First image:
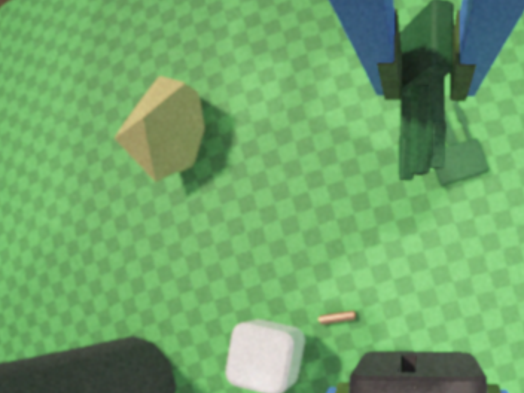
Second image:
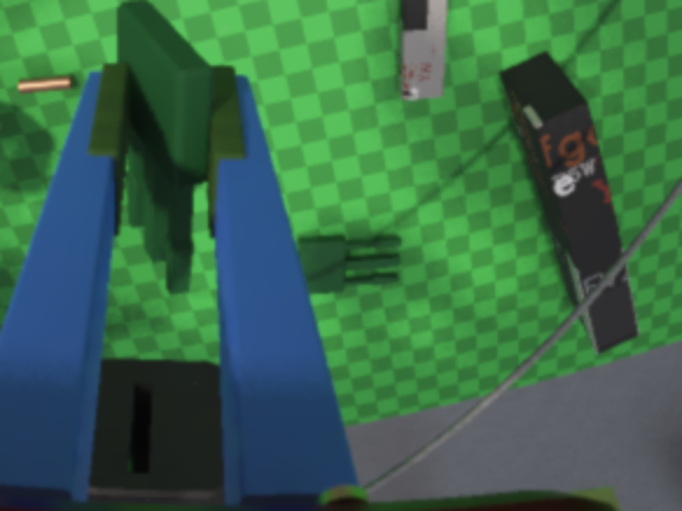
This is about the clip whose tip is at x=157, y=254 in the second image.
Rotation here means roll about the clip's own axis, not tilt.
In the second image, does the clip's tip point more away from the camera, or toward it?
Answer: Away
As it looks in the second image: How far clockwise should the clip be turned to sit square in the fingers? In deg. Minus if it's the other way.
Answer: 22
